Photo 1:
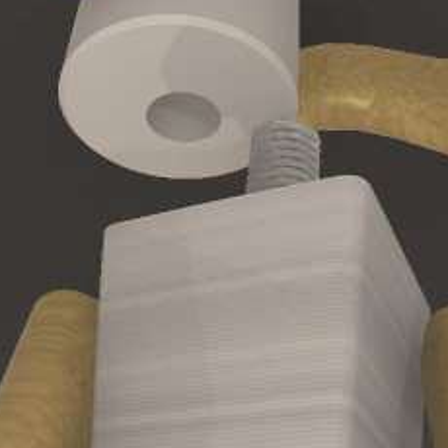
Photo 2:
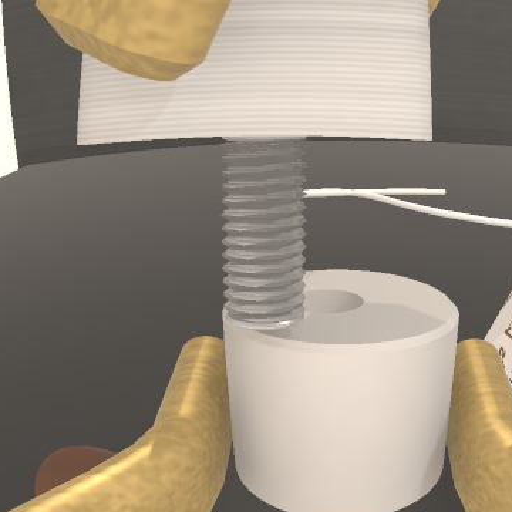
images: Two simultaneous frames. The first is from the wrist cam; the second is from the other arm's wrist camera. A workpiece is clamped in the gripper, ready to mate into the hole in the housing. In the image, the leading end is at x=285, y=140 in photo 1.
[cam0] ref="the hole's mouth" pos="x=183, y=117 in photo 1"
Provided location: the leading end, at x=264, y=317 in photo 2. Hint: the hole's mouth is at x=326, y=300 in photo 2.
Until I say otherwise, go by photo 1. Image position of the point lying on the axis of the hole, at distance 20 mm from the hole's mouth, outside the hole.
x=167, y=267
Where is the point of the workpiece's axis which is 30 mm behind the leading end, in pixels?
x=269, y=384
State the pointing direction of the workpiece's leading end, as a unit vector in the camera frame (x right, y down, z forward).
[0.05, -0.91, 0.41]
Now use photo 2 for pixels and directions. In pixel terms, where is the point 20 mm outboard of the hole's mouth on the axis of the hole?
x=328, y=122
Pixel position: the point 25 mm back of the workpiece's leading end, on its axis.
x=266, y=54
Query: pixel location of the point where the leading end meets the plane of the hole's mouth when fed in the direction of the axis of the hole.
x=265, y=333
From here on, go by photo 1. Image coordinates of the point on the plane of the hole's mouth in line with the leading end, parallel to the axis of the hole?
x=286, y=129
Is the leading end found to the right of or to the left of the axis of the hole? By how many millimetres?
right, 12 mm
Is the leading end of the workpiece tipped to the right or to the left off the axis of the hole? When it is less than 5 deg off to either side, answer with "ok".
ok
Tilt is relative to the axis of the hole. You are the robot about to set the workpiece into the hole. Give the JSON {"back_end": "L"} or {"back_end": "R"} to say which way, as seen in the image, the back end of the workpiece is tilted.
{"back_end": "L"}
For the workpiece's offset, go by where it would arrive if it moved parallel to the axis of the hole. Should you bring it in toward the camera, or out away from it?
In toward the camera
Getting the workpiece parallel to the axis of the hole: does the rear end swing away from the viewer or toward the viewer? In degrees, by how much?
0 deg
